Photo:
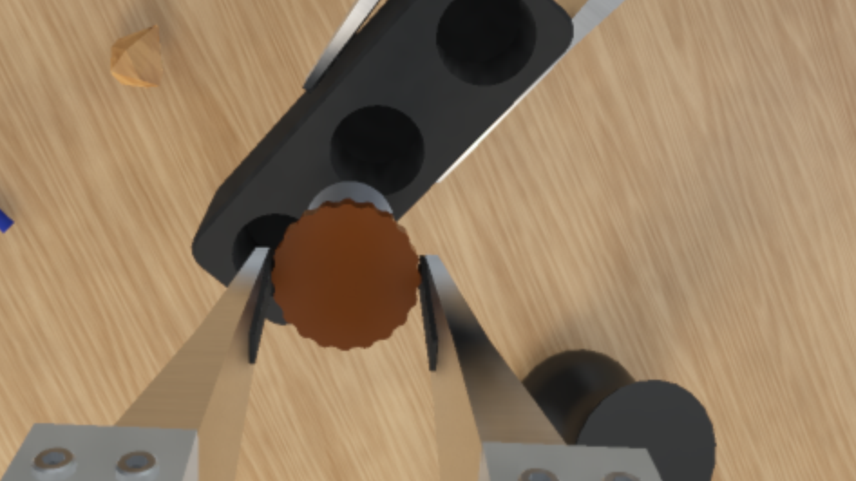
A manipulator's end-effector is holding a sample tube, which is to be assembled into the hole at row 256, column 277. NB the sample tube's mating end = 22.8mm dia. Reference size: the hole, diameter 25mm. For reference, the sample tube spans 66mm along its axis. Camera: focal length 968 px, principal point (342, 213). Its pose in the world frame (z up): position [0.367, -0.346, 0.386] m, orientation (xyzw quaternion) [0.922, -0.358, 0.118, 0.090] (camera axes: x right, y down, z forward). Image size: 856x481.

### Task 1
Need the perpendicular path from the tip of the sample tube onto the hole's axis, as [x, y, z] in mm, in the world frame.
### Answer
[-22.0, 2.2, -9.9]
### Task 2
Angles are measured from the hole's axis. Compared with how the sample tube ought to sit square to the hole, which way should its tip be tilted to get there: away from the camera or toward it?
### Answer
Toward it
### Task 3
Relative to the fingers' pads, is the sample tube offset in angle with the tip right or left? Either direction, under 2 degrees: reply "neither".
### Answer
neither
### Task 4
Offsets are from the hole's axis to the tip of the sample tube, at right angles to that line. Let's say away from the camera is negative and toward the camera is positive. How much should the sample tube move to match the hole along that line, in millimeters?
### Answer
-17 mm
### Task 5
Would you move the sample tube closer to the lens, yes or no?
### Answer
No
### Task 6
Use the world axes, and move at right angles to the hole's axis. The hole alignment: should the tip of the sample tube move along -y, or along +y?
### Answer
+y
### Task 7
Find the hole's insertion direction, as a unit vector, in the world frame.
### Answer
[0.41, 0.00, -0.91]
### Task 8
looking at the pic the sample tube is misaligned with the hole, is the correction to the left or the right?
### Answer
to the left
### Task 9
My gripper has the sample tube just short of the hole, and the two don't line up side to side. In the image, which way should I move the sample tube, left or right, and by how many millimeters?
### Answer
Left, 17 mm
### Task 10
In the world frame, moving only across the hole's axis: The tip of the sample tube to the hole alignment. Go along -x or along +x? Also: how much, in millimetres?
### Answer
-x, 22 mm
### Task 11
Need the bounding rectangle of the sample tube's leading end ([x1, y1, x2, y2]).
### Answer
[309, 185, 389, 264]
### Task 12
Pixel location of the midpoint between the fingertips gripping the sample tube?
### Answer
(346, 264)
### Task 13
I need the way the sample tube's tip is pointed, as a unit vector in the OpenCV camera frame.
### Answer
[0.02, -0.14, 0.99]
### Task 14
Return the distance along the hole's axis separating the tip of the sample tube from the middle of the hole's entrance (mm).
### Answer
11 mm
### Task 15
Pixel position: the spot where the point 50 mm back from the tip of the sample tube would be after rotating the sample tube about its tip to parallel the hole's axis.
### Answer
(342, 312)
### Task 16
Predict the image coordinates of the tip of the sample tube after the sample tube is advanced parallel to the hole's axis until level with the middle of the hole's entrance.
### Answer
(350, 210)
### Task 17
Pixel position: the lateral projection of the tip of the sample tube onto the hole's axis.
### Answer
(273, 272)
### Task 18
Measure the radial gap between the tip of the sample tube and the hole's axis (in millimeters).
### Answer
24 mm
